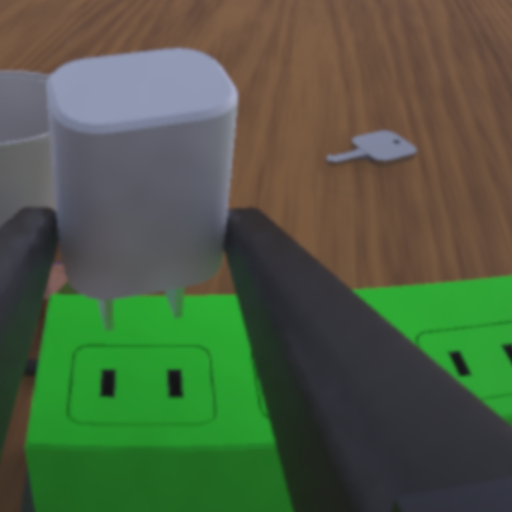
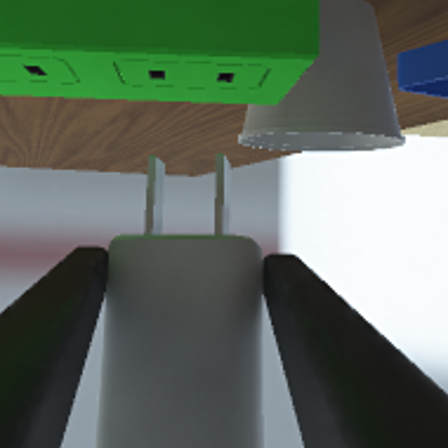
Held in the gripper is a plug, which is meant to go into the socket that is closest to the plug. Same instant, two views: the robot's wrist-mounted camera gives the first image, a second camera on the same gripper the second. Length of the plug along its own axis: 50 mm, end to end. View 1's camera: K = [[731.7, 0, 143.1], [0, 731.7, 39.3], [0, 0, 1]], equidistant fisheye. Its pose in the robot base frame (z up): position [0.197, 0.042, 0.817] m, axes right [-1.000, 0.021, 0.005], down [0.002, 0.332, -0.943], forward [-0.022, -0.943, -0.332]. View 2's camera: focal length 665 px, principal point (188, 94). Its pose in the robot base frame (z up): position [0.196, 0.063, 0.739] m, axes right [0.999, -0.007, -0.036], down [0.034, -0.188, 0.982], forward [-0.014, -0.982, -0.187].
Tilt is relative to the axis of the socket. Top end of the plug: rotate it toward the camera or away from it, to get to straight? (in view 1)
Away
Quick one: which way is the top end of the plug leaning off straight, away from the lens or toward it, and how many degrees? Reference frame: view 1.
Toward the lens, 9°
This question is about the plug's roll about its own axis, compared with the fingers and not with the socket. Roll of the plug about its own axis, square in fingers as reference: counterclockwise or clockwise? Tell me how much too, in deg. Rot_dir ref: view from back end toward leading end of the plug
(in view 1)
counterclockwise, 14°
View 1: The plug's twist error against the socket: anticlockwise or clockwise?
The twist error is anticlockwise.
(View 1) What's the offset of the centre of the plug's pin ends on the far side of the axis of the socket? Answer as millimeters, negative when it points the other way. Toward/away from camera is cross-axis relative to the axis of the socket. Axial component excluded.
+4.0
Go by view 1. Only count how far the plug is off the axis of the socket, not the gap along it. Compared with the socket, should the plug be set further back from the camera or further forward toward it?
Further forward
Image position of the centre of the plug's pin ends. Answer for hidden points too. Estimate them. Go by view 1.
(140, 313)
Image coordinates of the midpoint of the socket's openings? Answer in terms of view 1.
(141, 383)
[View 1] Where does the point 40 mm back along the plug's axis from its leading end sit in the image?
(140, 138)
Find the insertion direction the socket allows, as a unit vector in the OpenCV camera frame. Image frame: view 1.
[-0.01, 0.94, 0.33]
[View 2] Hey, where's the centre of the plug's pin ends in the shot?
(189, 158)
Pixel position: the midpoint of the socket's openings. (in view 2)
(191, 76)
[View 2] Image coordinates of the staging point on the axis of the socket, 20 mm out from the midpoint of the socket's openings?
(187, 184)
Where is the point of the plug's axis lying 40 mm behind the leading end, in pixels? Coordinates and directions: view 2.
(182, 391)
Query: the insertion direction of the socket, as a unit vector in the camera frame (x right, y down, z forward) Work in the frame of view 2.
[0.04, -0.98, 0.19]
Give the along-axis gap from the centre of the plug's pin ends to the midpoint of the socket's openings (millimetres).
14.8 mm
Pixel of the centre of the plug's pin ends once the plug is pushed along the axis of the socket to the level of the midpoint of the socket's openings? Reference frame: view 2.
(192, 80)
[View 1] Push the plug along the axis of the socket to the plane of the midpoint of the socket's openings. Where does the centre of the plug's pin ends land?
(140, 369)
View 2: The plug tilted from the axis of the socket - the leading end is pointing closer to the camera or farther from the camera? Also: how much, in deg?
farther, 9°
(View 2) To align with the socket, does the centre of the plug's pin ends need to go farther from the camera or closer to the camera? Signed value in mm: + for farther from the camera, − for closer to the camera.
-4.0
